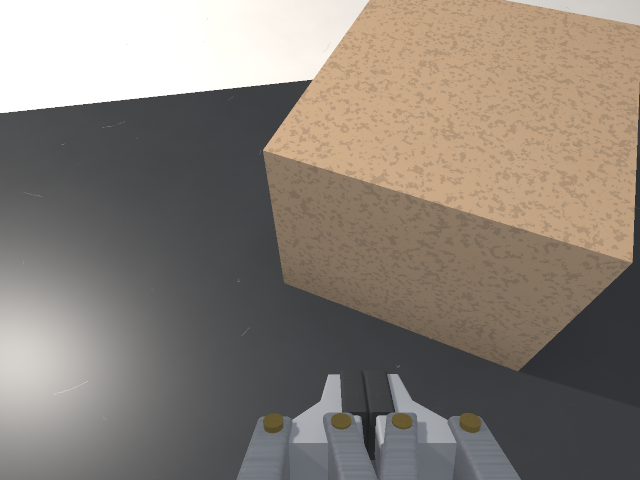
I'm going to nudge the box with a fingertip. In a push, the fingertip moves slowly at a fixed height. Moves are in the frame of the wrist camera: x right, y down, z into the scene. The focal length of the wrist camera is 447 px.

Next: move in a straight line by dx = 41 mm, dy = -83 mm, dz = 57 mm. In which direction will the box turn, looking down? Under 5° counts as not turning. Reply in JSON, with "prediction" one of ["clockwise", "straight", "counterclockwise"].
{"prediction": "straight"}

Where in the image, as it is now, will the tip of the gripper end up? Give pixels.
(451, 136)

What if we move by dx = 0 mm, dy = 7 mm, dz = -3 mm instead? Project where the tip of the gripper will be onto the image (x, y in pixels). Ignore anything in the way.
(363, 422)

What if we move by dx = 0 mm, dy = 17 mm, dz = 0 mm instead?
(362, 457)
